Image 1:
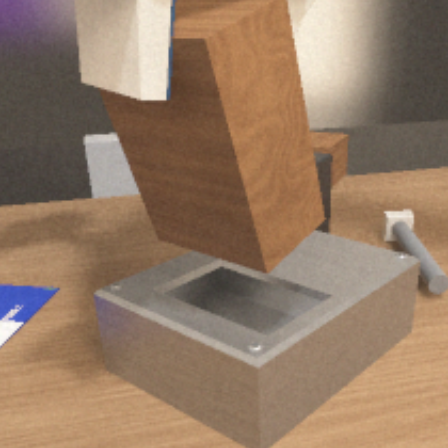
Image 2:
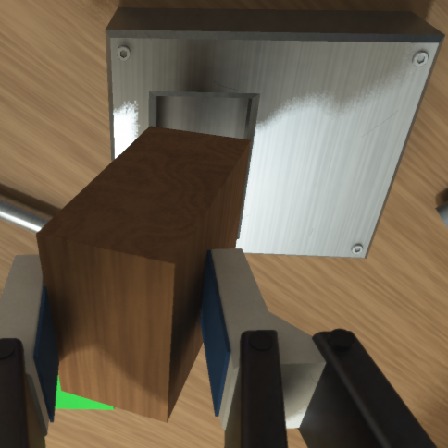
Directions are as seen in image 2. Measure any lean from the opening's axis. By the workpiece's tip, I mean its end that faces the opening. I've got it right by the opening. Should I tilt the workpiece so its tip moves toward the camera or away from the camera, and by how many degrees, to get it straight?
Tip toward the camera, 2°

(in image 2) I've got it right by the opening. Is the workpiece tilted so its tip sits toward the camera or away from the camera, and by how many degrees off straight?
Tip away from the camera, 2°

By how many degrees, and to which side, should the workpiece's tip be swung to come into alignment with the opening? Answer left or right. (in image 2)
17 degrees, left

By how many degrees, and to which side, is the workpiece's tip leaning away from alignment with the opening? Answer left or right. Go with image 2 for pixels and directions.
17 degrees, right

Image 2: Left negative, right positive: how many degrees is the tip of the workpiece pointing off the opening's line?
17°

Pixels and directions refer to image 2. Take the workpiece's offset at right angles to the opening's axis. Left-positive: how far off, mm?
1 mm

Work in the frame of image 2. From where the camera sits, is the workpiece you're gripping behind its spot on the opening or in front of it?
Behind
